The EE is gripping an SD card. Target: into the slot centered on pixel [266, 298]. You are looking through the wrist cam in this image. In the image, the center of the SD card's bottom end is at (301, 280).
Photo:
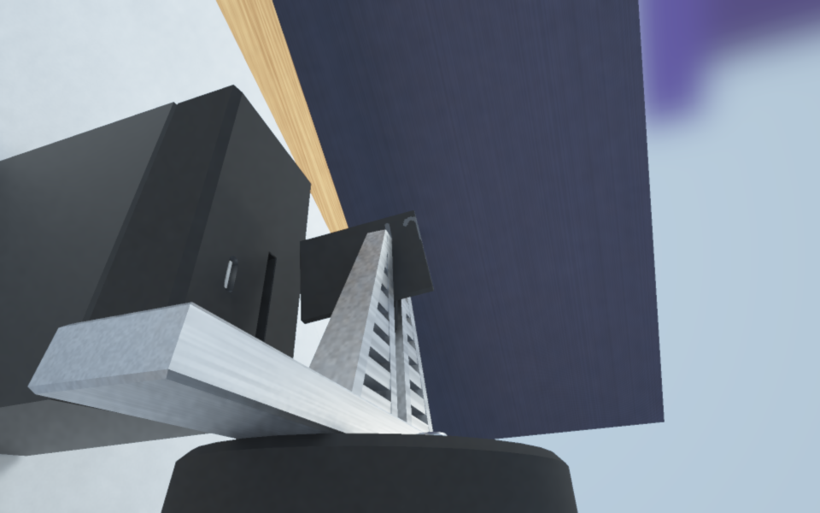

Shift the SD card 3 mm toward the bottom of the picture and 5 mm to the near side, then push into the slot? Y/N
No. Tilt the SD card's tail end 3° toward the bottom of the picture and 8° to the near side, pivoting on its leading end. Then make that move, and slide it straight in.
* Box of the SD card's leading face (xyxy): [299, 241, 304, 324]
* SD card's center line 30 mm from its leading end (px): (415, 249)
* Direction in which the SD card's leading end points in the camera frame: [-0.96, 0.26, 0.06]
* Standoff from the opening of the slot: 8 mm
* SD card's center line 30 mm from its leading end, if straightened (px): (415, 256)
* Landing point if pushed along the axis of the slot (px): (274, 286)
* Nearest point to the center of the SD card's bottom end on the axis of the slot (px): (294, 292)
